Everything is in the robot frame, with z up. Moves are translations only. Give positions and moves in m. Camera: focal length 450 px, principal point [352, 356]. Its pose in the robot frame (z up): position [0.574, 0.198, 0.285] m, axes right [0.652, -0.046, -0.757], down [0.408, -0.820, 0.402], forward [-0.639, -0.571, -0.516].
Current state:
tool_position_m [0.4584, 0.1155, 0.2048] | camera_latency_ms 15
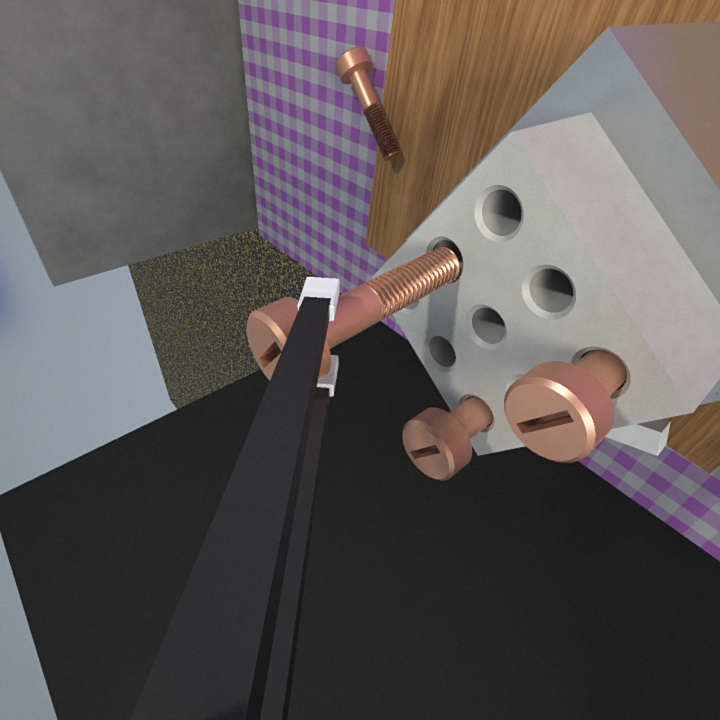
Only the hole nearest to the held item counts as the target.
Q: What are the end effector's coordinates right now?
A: [0.4584, 0.1155, 0.2048]
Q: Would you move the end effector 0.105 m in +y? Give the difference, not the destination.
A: [0.0000, 0.1050, 0.0000]
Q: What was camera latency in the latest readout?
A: 15 ms
